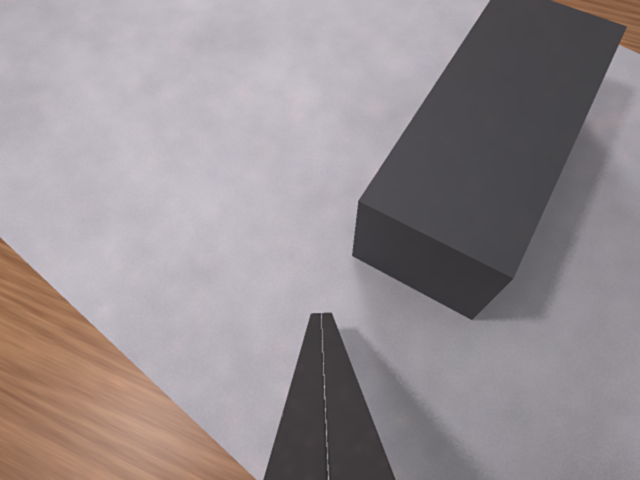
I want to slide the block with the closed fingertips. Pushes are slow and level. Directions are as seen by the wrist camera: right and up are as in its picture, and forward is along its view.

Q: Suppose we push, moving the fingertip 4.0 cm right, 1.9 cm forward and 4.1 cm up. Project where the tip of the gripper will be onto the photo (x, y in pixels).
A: (416, 224)

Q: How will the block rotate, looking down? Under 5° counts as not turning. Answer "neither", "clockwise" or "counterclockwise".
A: neither
